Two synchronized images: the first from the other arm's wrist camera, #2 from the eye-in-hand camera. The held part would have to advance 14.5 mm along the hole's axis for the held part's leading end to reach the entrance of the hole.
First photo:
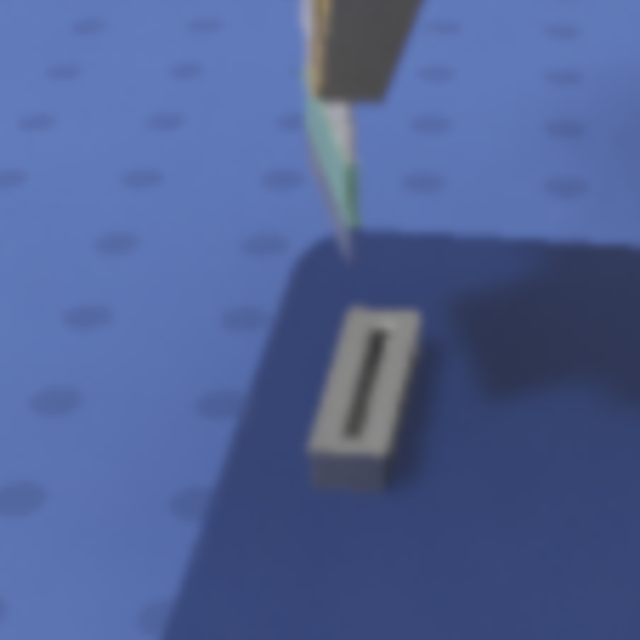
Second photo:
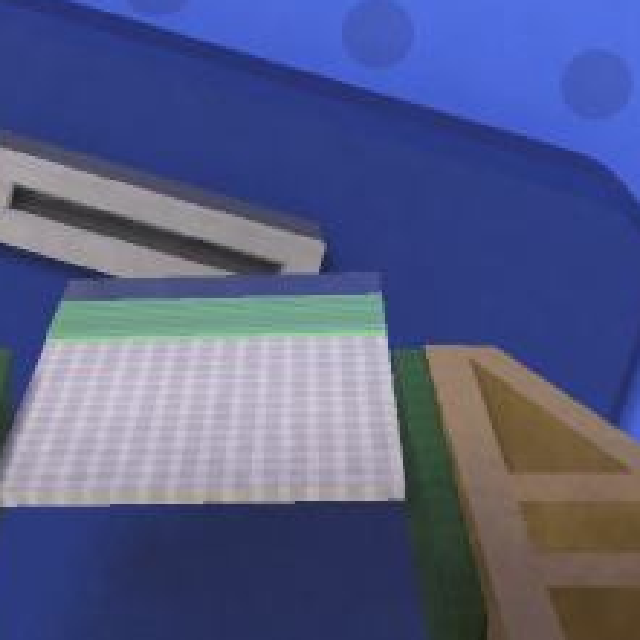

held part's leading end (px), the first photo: [333, 211]
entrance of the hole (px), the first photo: [366, 377]
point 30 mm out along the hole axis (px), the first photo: [361, 73]
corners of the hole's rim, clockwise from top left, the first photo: [372, 323], [389, 324], [360, 437], [341, 436]
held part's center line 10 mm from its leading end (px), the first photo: [330, 112]
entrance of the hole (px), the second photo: [145, 237]
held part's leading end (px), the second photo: [223, 285]
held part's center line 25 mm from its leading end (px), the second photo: [199, 461]
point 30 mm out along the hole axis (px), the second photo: [127, 421]
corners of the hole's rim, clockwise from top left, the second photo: [14, 187], [282, 266], [276, 287], [8, 208]
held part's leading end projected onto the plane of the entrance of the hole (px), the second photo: [221, 211]
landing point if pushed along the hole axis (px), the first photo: [337, 350]
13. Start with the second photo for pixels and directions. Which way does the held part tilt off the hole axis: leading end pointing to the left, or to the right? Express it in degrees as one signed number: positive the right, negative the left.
3
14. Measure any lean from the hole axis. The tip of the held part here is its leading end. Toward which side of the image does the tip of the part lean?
Right
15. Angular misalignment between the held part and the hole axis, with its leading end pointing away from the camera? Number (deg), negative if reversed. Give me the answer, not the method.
1
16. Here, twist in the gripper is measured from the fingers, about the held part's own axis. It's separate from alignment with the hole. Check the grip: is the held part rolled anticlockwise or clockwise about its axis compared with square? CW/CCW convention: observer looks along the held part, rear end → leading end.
anticlockwise
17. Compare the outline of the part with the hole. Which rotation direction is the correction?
Clockwise
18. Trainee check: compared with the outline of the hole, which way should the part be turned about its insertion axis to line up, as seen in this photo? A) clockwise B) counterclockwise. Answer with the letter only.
A
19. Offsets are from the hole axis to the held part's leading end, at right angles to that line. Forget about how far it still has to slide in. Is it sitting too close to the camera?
Yes
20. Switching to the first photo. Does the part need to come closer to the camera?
Yes.
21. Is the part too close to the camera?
No.
